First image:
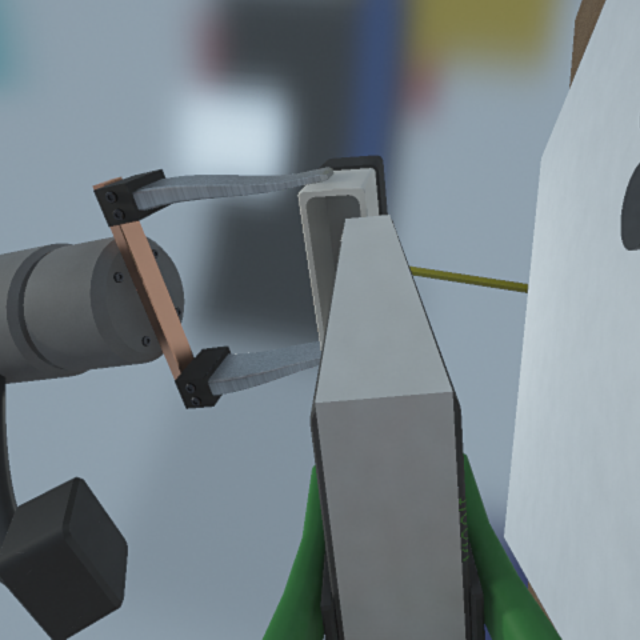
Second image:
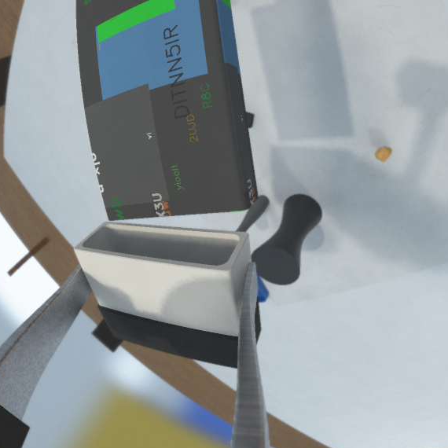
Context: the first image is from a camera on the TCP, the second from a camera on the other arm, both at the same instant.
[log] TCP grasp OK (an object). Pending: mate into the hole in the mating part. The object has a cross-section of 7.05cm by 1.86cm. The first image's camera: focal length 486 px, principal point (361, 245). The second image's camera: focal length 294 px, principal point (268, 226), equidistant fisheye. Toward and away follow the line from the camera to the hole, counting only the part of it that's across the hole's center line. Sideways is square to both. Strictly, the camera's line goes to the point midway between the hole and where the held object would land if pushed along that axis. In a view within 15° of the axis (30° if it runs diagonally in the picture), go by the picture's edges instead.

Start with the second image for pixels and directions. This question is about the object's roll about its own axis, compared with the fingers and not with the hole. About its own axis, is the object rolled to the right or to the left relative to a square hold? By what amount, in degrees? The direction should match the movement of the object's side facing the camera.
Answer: 0 degrees
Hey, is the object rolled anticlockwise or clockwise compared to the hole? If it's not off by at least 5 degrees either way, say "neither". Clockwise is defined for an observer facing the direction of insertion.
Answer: neither
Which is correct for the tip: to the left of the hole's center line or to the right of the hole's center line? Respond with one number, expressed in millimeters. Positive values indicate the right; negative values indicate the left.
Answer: 13.5
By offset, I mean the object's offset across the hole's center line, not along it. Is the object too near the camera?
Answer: No
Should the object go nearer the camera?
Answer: Yes
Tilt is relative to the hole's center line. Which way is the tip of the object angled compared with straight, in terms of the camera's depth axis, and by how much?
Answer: Toward the camera, 11°
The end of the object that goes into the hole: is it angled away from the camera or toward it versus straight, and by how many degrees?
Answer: Toward the camera, 11°
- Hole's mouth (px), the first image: (342, 282)
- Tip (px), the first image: (375, 305)
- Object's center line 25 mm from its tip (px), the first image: (377, 330)
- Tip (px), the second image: (176, 209)
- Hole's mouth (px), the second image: (152, 241)
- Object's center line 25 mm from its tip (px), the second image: (164, 152)
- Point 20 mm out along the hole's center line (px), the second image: (141, 197)
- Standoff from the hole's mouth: 8.0 mm
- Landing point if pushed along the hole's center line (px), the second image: (180, 225)
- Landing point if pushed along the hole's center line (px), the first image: (377, 295)
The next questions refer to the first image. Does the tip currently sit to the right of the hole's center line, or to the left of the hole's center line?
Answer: Right
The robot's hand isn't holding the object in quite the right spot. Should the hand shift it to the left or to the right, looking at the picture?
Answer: It should shift it to the left.
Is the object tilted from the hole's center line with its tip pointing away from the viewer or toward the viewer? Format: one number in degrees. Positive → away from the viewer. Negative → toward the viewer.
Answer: 10
